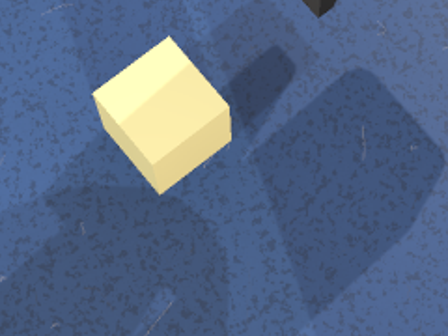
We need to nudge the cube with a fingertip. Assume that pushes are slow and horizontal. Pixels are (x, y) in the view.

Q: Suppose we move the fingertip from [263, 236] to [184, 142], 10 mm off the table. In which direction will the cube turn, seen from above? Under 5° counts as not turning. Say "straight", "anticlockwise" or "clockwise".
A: straight
